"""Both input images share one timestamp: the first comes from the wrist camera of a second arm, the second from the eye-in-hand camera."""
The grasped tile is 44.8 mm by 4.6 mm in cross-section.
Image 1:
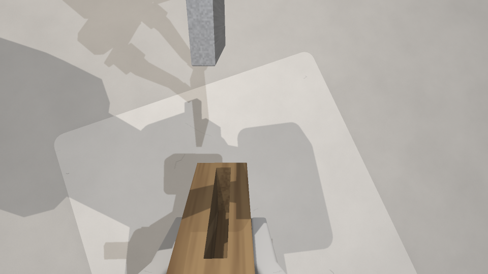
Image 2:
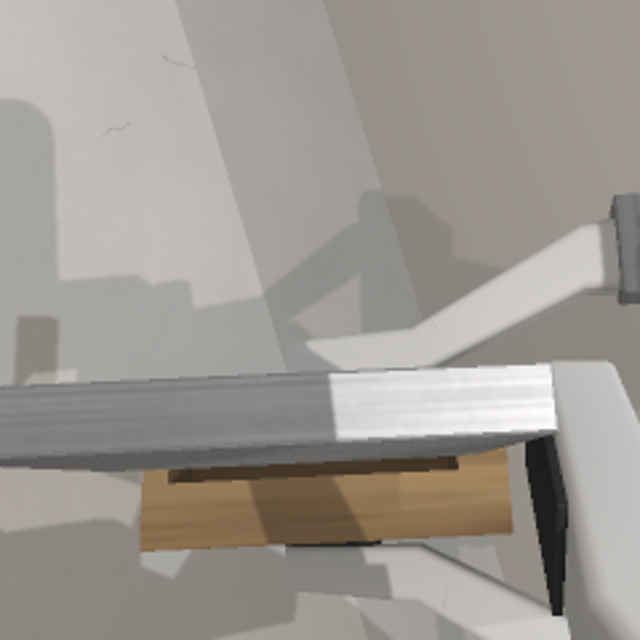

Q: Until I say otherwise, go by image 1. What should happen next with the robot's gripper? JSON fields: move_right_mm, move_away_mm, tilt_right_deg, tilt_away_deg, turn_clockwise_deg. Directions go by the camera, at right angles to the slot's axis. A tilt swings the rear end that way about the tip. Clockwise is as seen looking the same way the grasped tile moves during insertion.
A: {"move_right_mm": 0.0, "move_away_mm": -0.2, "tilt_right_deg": 0, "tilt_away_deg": 0, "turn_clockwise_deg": 0}
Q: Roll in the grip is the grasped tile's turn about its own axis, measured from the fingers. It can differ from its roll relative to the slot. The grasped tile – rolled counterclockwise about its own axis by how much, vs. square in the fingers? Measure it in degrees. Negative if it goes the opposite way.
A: 2
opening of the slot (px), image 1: (220, 202)
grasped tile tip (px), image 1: (213, 52)
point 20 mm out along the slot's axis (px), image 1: (218, 157)
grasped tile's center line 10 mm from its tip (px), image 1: (212, 12)
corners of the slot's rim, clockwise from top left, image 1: (216, 167), (230, 167), (227, 258), (203, 258)
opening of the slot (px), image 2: (313, 453)
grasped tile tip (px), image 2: (293, 442)
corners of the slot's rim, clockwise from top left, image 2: (169, 436), (455, 423), (458, 469), (168, 483)
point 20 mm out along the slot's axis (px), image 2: (307, 449)
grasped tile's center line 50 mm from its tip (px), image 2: (259, 424)
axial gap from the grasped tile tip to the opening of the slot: 54.6 mm
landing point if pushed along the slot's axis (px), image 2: (312, 453)
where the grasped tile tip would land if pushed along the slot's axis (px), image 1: (220, 201)
